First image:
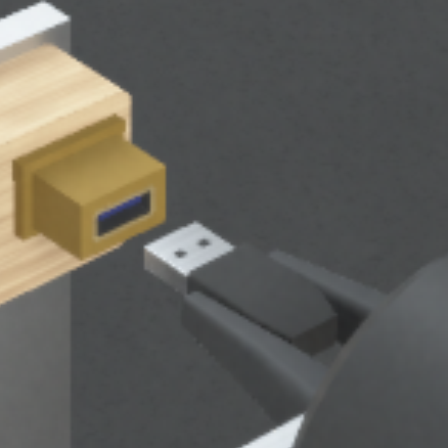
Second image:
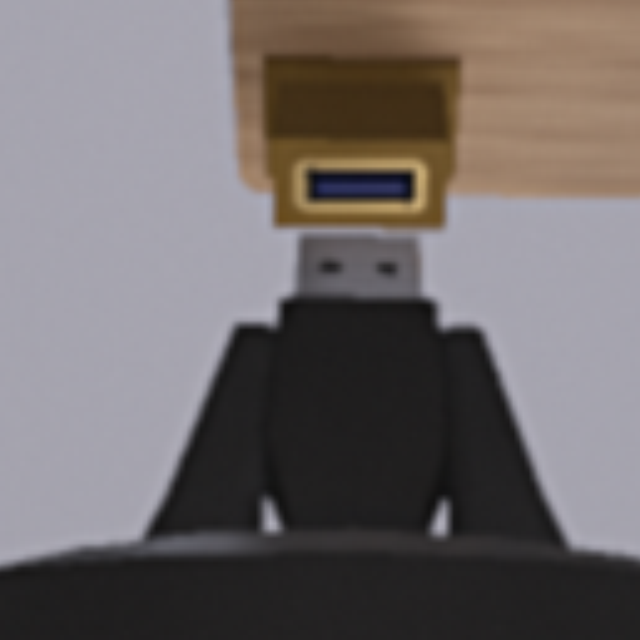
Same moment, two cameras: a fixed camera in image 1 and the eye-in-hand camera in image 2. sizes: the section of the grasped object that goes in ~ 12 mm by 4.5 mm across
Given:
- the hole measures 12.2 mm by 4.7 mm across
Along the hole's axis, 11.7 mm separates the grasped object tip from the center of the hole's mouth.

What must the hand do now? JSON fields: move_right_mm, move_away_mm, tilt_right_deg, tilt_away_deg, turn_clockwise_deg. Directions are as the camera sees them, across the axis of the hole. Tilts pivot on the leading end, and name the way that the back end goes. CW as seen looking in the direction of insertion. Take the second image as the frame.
{"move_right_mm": 0.0, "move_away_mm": 0.0, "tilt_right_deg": 0, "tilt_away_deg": 0, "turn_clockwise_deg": 0}

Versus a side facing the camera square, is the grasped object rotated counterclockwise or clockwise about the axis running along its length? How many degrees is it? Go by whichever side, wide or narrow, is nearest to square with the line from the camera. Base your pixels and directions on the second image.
Clockwise, 0.1 deg
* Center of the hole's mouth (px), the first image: x=123, y=213
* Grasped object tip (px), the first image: x=169, y=244
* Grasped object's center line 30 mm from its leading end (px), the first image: x=289, y=325
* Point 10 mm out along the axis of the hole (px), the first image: x=162, y=239
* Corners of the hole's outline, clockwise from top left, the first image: x=96, y=215, x=150, y=189, x=150, y=212, x=96, y=237
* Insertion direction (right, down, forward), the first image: [-0.72, -0.50, 0.48]
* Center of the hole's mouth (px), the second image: x=360, y=186
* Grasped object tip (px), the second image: x=358, y=250
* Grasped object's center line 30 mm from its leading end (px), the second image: x=356, y=474
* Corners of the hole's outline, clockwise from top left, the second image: x=303, y=167, x=417, y=168, x=415, y=204, x=304, y=202
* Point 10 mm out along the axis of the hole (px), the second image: x=359, y=240
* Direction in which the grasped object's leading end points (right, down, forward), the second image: [0.00, -0.49, 0.87]
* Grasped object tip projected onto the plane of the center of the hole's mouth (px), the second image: x=359, y=186
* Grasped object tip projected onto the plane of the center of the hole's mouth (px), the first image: x=124, y=213

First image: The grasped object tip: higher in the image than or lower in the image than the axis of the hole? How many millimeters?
0 mm
